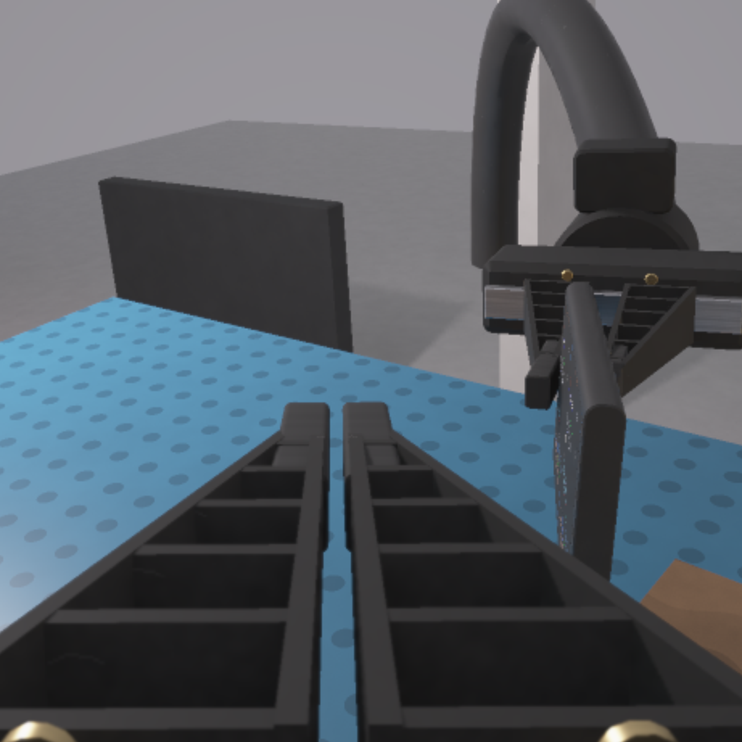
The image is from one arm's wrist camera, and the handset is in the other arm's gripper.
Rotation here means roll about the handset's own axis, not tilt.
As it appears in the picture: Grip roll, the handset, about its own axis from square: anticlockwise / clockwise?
clockwise

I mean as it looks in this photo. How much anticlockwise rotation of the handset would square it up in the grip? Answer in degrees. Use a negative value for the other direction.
3.4

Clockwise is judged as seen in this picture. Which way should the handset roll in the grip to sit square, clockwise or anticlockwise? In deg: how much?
anticlockwise, 3.4°

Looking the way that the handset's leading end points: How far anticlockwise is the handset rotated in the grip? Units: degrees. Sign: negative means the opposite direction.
3.4
